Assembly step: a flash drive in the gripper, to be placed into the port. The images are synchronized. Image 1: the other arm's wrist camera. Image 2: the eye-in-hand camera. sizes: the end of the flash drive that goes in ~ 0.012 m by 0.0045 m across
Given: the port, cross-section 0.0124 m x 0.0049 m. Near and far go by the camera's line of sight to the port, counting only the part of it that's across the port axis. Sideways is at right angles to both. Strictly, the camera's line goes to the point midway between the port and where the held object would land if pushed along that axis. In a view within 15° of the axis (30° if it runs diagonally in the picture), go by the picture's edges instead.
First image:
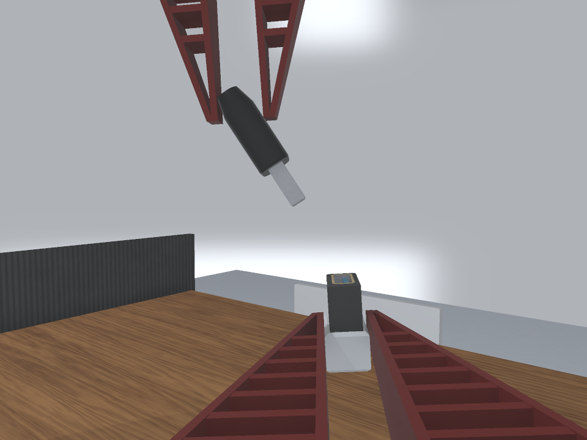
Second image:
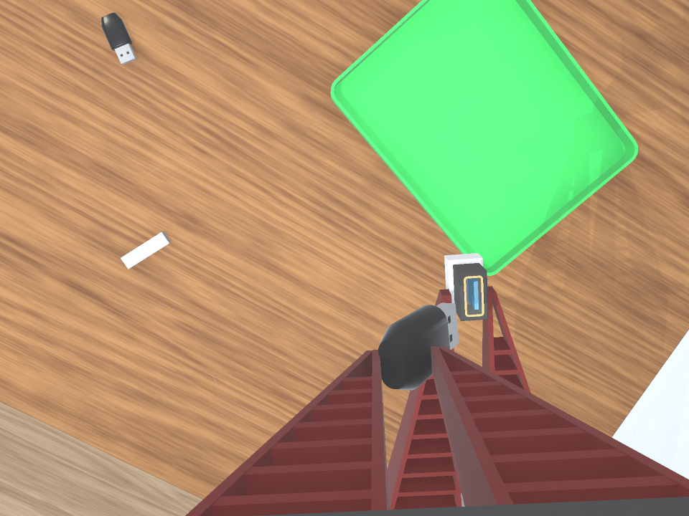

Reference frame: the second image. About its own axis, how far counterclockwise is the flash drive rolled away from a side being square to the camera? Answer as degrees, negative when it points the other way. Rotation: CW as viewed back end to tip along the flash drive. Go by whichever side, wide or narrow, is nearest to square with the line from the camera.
-35
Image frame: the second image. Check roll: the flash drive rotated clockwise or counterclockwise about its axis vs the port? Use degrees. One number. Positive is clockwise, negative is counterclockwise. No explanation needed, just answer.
-3
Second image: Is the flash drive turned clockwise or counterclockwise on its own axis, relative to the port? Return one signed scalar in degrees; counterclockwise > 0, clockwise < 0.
+3
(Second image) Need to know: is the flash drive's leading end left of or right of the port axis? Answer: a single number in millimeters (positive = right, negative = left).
-10.4
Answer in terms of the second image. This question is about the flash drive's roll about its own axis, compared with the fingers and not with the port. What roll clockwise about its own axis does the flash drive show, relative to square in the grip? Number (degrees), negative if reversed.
-2
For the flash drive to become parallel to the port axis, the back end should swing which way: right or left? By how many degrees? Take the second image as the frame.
25° right
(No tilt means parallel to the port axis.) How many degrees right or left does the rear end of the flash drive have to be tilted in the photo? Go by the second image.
25° right.
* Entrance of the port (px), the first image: [342, 278]
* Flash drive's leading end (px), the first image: [299, 202]
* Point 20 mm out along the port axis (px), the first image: [338, 209]
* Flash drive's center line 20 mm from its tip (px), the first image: [260, 143]
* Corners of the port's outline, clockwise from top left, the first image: [333, 274], [349, 274], [352, 282], [334, 283]
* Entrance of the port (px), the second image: [473, 296]
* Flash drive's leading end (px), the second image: [450, 323]
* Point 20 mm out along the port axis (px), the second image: [487, 314]
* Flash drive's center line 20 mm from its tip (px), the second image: [420, 344]
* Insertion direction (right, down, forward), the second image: [0.04, -0.19, 0.98]
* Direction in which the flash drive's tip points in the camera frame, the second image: [0.54, -0.17, 0.83]
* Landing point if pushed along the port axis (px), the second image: [439, 301]
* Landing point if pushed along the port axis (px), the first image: [303, 281]
